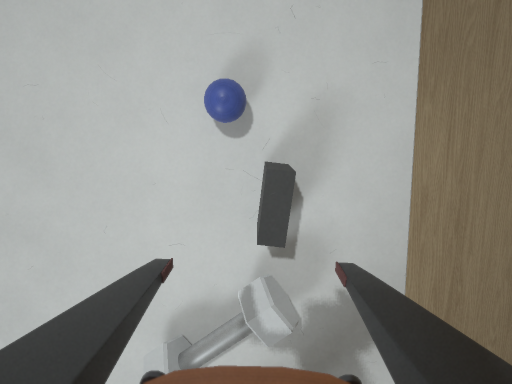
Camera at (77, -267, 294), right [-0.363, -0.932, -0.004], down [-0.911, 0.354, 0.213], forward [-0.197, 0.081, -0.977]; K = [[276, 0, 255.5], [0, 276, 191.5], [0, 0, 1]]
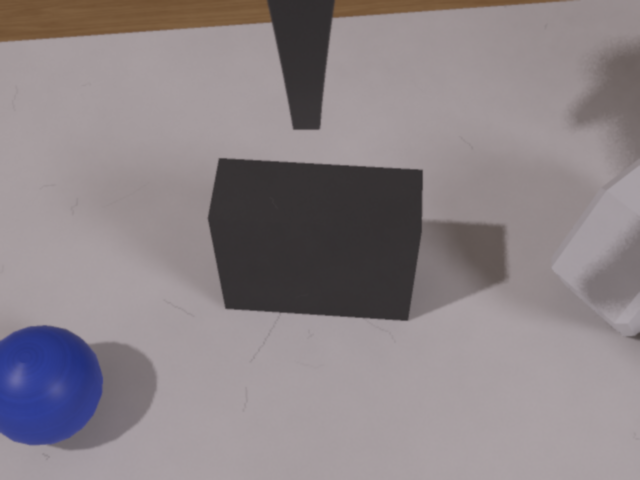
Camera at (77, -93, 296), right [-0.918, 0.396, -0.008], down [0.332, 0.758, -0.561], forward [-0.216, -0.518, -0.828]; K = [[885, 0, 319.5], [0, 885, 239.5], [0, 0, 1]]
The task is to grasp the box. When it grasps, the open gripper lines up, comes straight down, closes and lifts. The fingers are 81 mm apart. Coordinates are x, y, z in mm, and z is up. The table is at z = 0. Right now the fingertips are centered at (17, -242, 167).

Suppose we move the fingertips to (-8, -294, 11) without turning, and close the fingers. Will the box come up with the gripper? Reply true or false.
false

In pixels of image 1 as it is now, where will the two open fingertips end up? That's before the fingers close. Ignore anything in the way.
(272, 197) and (349, 199)

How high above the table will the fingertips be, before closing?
11 mm

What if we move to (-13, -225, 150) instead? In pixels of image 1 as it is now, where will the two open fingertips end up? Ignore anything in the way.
(177, 302) and (314, 305)

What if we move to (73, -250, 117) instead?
(171, 145) and (298, 148)

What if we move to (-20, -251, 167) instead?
(218, 317) and (373, 321)

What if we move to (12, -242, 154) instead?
(184, 260) and (331, 263)
